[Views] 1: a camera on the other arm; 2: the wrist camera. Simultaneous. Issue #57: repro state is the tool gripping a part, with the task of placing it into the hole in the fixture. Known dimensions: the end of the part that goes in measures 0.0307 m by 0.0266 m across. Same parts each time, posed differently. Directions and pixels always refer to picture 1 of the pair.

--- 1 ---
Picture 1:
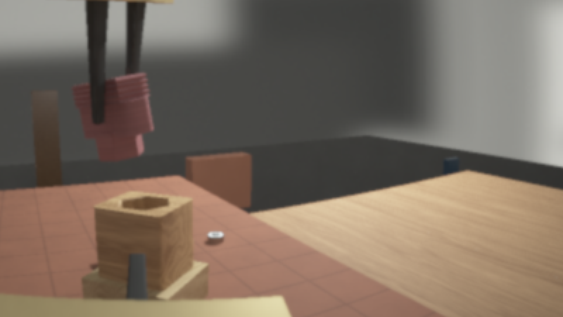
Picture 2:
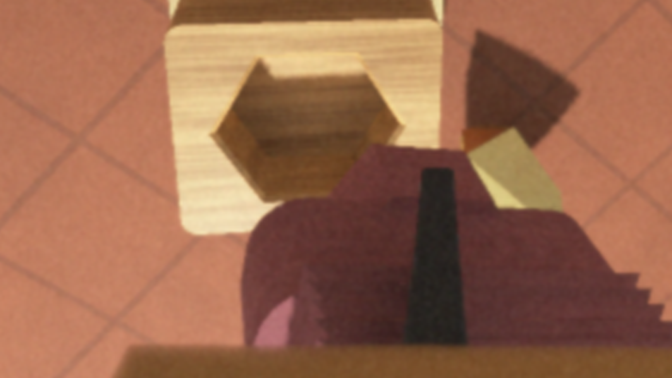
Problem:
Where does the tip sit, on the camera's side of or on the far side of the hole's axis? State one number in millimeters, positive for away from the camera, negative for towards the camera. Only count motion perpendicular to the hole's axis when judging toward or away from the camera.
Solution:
7.6
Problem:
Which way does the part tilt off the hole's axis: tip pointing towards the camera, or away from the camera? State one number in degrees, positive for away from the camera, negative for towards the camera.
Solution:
1.1
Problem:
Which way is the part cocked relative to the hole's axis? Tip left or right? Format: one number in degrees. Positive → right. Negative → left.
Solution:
8.5
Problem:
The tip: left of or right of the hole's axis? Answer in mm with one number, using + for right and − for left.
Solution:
-13.0
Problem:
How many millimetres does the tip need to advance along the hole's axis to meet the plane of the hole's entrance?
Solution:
29.9 mm

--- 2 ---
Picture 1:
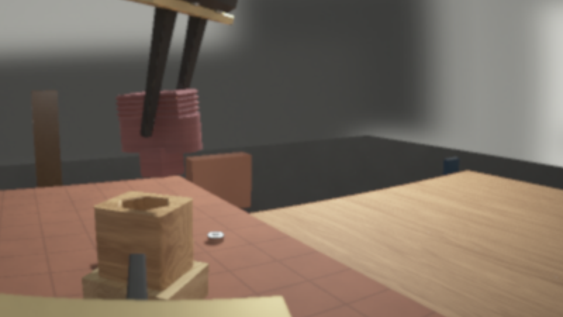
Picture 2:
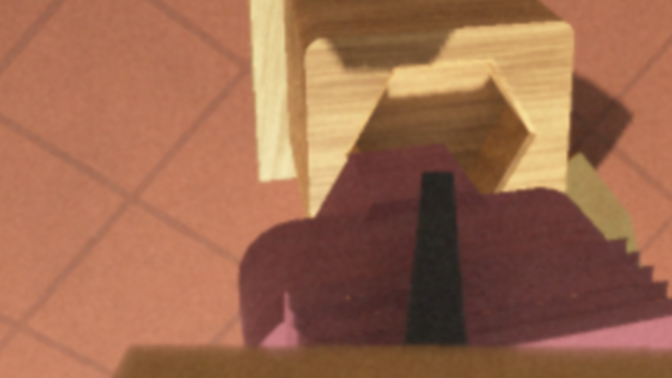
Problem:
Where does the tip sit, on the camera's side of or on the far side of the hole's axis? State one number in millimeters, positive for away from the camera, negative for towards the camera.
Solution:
-5.0
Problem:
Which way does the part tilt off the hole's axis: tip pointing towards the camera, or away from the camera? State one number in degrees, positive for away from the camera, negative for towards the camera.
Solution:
0.1
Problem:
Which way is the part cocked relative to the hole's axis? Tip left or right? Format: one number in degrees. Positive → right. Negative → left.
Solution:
2.8
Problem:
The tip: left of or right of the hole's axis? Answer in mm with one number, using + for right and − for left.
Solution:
12.7
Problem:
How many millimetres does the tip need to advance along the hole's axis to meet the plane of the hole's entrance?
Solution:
20.3 mm

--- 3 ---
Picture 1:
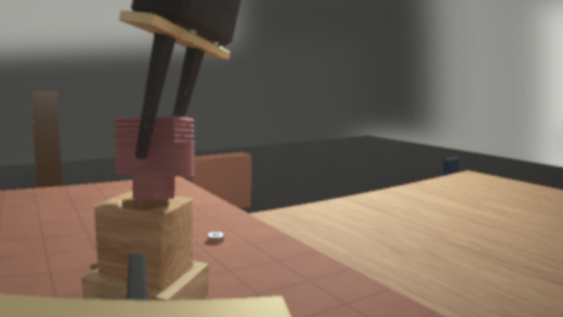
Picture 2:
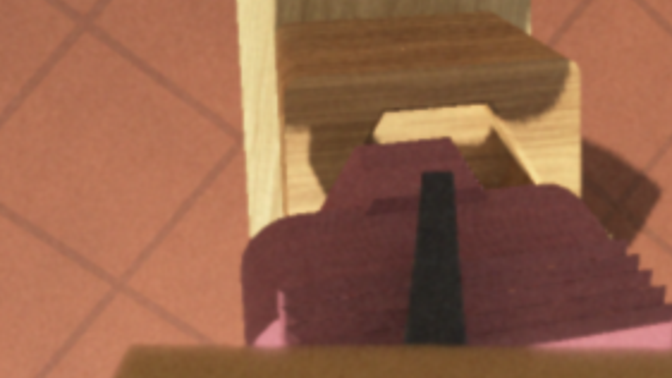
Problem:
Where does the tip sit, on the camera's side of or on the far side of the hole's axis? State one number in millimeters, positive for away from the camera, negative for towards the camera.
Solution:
-3.9
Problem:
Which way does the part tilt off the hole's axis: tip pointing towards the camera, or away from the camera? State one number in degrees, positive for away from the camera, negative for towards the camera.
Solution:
-8.0
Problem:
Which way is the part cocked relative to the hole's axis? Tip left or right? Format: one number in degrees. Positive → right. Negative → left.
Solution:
-2.5
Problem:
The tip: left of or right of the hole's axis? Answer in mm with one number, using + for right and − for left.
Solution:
6.2
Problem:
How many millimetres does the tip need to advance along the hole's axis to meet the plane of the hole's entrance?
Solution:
4.2 mm

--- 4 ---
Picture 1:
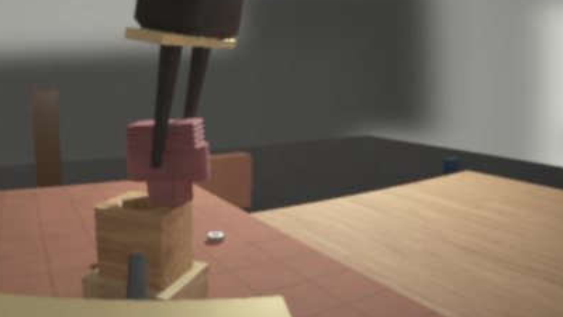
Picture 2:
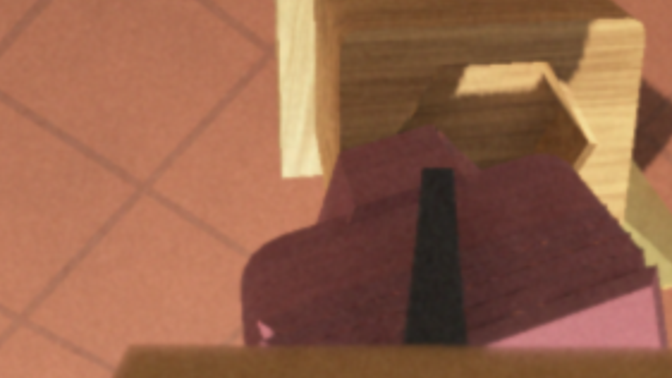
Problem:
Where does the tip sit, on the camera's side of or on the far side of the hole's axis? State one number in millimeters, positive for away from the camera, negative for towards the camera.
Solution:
-1.3
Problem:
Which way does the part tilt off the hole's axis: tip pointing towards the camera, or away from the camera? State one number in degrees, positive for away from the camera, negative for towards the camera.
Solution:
0.7
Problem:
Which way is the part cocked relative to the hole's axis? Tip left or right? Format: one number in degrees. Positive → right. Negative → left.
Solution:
2.5
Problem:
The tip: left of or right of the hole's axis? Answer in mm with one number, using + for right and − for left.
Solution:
17.1
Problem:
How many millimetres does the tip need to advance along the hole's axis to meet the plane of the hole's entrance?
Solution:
1.4 mm

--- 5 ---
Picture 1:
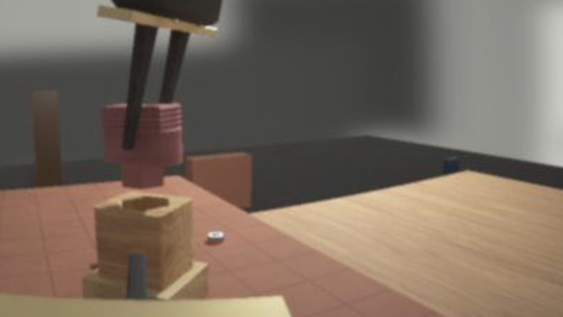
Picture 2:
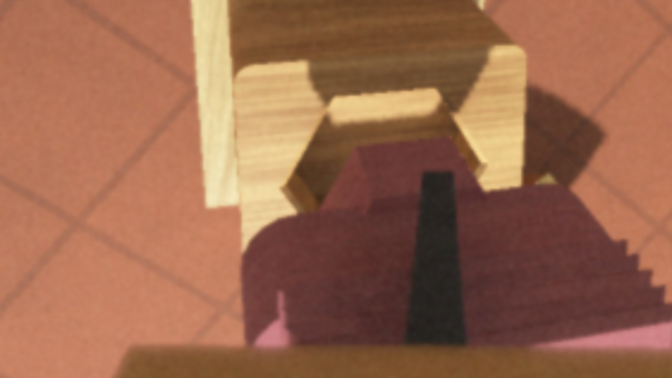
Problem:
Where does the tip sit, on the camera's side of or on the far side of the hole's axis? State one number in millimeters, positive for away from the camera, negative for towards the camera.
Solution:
0.0
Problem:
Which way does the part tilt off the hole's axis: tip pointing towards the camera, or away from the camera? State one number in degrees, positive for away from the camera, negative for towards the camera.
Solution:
0.0
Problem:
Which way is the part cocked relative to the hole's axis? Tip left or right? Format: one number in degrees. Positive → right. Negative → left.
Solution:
0.0
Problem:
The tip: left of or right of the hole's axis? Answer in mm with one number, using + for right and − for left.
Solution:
0.0
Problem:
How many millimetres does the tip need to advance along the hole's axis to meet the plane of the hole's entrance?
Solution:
12.3 mm
